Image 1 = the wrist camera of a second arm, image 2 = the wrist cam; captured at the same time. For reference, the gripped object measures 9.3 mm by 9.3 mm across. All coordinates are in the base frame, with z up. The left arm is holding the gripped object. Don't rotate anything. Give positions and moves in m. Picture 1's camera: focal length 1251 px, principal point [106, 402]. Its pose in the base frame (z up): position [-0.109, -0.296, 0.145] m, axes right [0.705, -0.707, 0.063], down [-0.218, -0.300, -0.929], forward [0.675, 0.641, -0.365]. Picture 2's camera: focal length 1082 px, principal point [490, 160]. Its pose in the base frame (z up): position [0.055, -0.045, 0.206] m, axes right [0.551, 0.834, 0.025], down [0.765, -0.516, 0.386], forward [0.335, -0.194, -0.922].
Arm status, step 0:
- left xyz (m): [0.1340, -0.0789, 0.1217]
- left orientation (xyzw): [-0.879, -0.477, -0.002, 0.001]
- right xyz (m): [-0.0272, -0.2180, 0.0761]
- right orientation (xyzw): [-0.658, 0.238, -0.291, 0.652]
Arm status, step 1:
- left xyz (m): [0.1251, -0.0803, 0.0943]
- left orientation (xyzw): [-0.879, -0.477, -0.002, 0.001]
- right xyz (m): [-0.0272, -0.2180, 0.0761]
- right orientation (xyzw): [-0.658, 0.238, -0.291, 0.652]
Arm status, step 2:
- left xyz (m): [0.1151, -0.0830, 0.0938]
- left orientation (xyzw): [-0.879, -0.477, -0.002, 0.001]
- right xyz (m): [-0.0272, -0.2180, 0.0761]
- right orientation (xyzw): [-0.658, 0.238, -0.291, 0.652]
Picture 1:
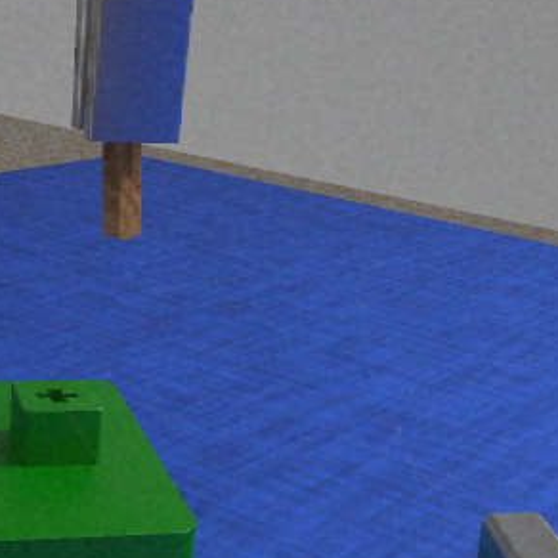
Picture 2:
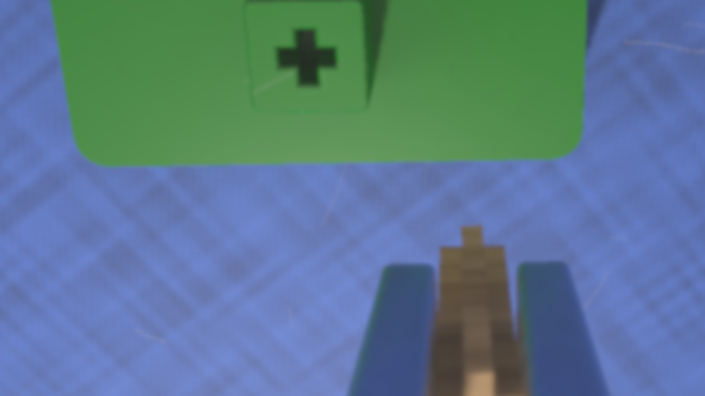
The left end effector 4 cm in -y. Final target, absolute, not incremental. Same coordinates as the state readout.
[0.1151, -0.1230, 0.0938]
